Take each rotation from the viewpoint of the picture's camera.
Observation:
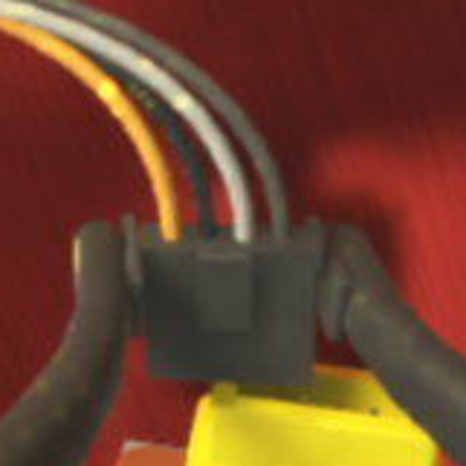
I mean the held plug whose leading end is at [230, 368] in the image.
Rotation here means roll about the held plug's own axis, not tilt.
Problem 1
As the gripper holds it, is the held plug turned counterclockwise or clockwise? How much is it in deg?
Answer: 13° clockwise
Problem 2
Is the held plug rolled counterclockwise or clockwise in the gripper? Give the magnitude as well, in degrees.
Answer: 13° clockwise
